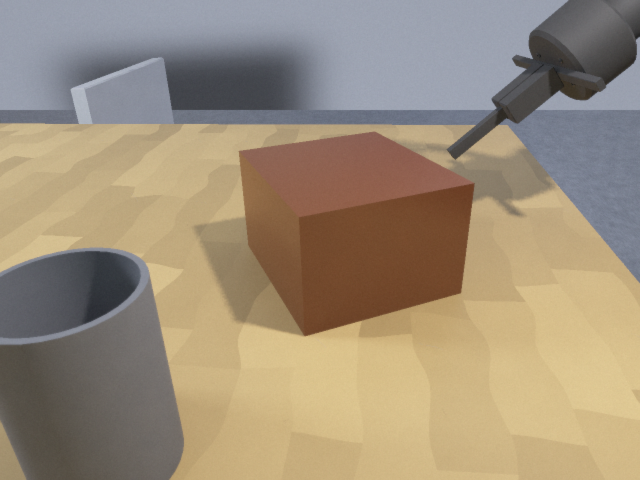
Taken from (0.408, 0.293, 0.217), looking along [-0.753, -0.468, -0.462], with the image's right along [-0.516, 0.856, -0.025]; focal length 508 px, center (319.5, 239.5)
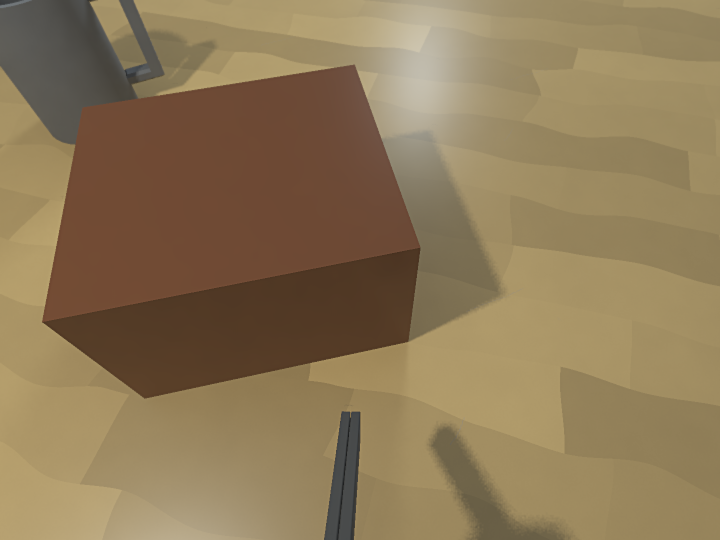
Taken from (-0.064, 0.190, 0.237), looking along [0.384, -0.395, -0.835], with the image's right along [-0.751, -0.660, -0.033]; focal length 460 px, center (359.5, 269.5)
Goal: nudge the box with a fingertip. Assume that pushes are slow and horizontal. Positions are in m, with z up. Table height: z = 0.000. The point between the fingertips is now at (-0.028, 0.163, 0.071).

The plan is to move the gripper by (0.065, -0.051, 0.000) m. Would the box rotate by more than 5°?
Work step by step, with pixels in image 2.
The push goes from (351, 424) to (319, 241).
In image 2, it goes mostly up.
The center of mass is at (251, 229). Projected to the push's height, it's at (239, 195).
The push's line passes right of the center of mass.
Pushing up, right of the center of mass, turns it counterclockwise.
Answer: Yes.

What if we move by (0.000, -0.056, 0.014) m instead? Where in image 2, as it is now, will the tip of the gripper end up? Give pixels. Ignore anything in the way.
(447, 300)

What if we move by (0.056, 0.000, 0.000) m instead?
(246, 330)

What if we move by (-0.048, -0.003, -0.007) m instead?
(464, 519)

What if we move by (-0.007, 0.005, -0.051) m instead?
(361, 474)

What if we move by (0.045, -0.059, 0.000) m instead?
(364, 253)

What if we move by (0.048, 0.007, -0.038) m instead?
(266, 388)

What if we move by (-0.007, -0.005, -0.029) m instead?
(374, 445)

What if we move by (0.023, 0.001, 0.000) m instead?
(303, 385)
